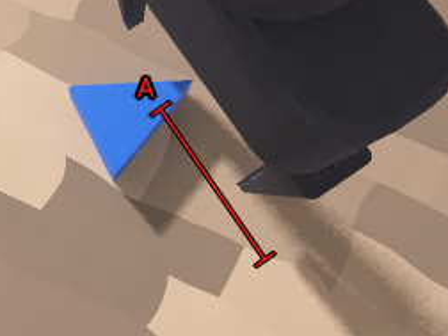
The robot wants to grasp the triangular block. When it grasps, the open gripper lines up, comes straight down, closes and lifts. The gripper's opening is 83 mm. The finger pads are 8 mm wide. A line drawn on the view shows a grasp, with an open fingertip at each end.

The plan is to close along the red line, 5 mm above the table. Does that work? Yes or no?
No
